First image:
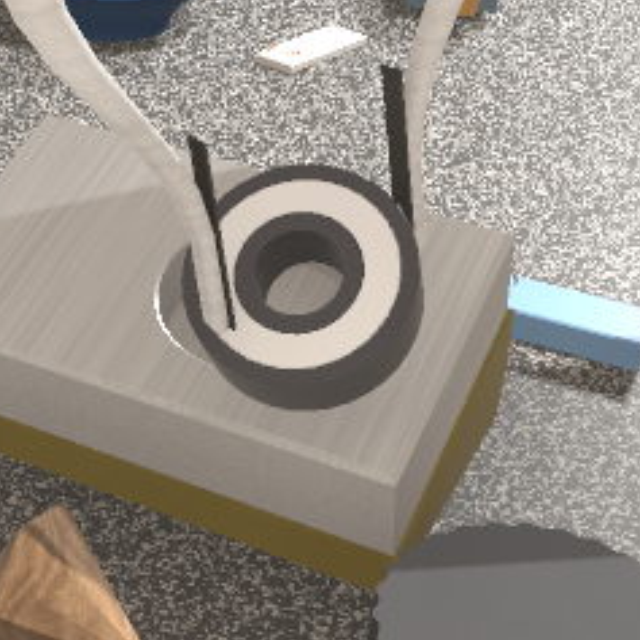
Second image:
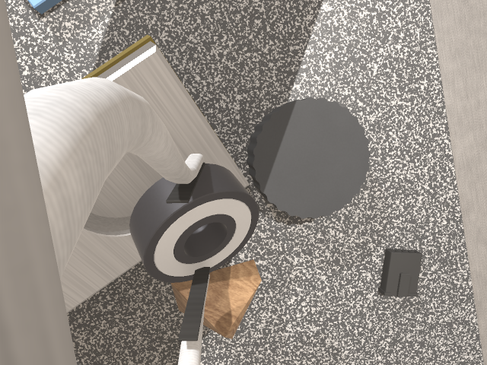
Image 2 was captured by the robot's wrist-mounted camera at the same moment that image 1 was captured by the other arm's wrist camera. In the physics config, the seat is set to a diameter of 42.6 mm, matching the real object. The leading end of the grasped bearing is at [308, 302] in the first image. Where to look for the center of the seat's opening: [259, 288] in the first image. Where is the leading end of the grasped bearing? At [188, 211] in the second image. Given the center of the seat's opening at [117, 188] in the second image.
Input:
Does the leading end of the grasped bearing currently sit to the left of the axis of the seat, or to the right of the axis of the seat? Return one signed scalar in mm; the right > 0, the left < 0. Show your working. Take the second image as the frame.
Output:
Leading end at [188, 211], seat at [117, 188]
Gap along the axis ≈ 19.3 mm
Pushed straight in, it lands at [180, 188]
Its miss has a component of 61.2 px to the right
Scale that way ≈ 2.62 px/mm
Offset = 61.2 / 2.62 = 23.4 mm
Final answer: 23.4
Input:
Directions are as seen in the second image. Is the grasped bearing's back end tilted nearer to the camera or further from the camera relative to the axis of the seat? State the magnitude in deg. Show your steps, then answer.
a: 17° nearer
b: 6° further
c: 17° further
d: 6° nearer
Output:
Leading end at [188, 211]
10 mm back along its center line: [200, 230]
If it were straight, that would be at [193, 225]
The difference has a component of 7.2 px further from the camera
At about 2.48 px/mm, that's 7.2 / 2.48 = 2.9 mm
Its back end leans asin(2.9 / 10) = 17° that way, so its leading end points nearer to the camera
Final answer: c
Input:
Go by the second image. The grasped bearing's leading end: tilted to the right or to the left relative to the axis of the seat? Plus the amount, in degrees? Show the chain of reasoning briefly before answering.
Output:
Leading end at [188, 211]
10 mm back along its center line: [200, 230]
If it were straight, that would be at [193, 225]
The difference has a component of 6.2 px to the right
At about 2.99 px/mm, that's 6.2 / 2.99 = 2.1 mm
Its back end leans asin(2.1 / 10) = 12° that way, so its leading end points to the left
Final answer: Left, 12°
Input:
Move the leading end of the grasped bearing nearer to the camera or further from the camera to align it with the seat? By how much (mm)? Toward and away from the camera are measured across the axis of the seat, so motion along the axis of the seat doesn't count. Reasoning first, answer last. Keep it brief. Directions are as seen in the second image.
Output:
The second image: leading end at [188, 211], seat at [117, 188]
The first image: leading end at [308, 302], seat at [259, 288]
Let g be the gap along the axis, d the offset away from the second image's camera, and s the offset to the right in the second image
s ≈ 23.4 mm
In the second image it looks 8.4 mm out along the axis: 0.43 g + 0.88 d - 0.18 s = 8.4
In the first image it looks -3.4 mm out along the axis: 0.67 g - 0.41 d - 0.62 s = -3.4
Solving: g = 19.5 mm, d = 4.8 mm
Final answer: Nearer, 4.8 mm
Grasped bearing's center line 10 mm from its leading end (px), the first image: [301, 281]
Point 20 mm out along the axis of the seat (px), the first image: [252, 219]
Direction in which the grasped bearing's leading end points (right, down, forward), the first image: [0.23, 0.29, 0.93]
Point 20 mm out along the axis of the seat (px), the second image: [117, 214]
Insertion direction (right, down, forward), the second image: [-0.32, -0.40, 0.86]
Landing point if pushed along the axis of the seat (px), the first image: [312, 367]
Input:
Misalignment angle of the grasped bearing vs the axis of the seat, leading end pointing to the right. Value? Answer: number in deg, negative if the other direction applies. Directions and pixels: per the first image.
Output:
7
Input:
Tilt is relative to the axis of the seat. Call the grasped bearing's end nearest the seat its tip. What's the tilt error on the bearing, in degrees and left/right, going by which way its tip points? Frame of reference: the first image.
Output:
7° right
